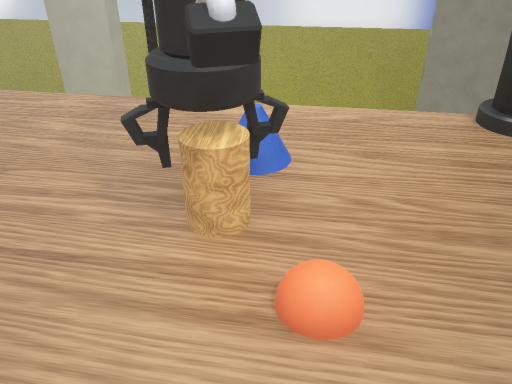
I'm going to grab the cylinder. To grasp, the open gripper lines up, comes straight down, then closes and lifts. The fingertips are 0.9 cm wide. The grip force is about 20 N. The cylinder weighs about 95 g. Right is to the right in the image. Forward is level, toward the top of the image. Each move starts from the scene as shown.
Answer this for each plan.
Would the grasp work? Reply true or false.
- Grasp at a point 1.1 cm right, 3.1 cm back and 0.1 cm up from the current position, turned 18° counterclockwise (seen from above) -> true
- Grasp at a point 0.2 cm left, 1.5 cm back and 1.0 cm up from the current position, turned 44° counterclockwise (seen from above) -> true
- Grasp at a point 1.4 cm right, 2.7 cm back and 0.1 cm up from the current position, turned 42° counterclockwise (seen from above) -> true
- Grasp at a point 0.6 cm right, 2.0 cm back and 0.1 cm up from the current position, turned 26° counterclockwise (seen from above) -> true
